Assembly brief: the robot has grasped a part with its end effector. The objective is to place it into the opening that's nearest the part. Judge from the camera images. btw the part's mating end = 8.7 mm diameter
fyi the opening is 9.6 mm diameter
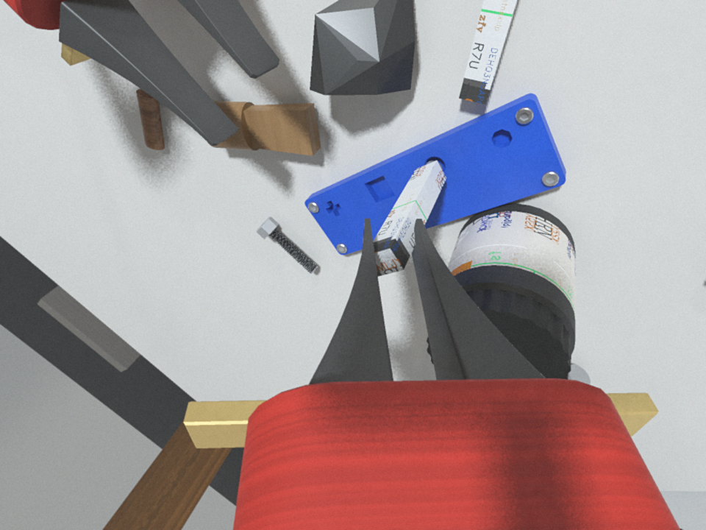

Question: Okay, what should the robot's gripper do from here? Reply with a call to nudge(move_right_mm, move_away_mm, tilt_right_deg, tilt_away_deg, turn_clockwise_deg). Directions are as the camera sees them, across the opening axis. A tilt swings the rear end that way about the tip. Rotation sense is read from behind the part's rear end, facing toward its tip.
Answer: nudge(0.1, -0.1, 0, 0, 0)
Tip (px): x=433, y=168
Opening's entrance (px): x=434, y=166
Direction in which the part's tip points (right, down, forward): [0.37, -0.61, 0.70]
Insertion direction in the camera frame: [0.37, -0.61, 0.70]
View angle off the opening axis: 29°
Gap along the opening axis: 2 mm
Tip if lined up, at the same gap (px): x=433, y=168
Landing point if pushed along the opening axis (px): x=434, y=166
